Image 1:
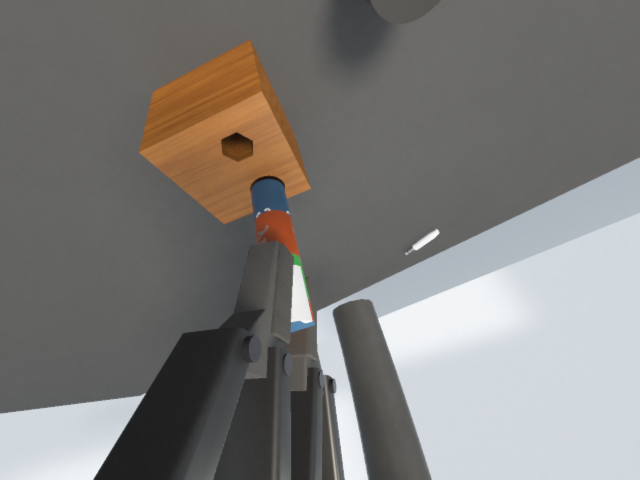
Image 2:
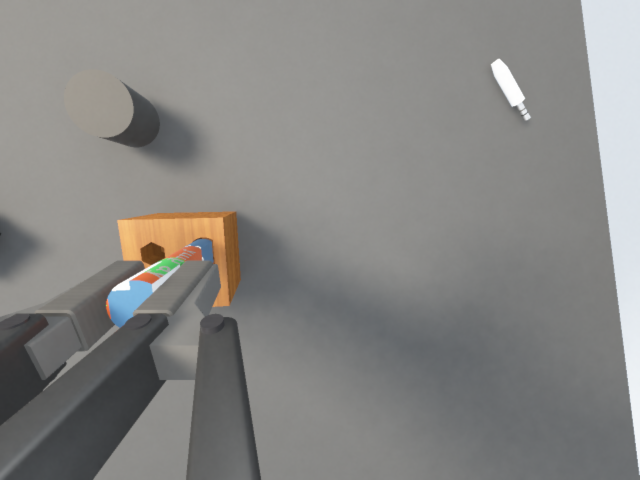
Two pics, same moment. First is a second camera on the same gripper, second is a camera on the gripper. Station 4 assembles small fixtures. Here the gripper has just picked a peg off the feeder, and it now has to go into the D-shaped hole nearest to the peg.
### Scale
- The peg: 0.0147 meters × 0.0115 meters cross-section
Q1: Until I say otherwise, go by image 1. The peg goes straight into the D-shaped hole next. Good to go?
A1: Yes. It's lined up and straight, so guide it straight in.
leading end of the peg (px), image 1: (268, 192)
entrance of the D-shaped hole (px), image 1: (267, 189)
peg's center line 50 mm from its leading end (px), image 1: (287, 300)
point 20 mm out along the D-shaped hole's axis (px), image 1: (274, 225)
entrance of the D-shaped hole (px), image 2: (204, 252)
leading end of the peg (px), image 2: (203, 253)
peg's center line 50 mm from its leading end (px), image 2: (154, 293)
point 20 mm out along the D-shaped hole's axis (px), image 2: (190, 263)
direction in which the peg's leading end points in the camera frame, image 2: [-0.12, -0.18, 0.98]
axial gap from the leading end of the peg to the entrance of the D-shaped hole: 2 mm
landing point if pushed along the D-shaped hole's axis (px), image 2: (204, 252)
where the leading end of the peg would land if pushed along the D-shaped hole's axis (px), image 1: (267, 189)
